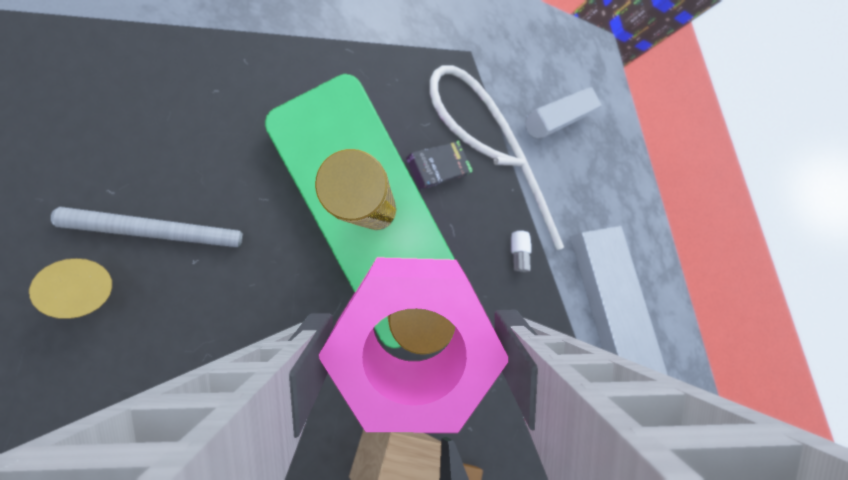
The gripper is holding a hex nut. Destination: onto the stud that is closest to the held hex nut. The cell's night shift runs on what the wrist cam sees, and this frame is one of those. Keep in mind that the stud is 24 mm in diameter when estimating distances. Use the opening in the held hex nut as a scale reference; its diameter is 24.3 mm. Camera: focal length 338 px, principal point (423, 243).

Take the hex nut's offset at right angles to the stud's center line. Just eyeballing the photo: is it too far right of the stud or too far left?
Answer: It's too far left.
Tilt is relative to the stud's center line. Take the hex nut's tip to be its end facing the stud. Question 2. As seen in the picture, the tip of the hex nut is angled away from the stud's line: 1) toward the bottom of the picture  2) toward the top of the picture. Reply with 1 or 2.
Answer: 2
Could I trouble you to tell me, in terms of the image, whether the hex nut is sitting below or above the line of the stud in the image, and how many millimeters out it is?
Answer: Above, 2 mm
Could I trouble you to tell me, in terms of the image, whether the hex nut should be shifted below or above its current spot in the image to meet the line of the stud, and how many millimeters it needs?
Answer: Below, 2 mm
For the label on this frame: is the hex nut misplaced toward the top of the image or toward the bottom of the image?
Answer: Top
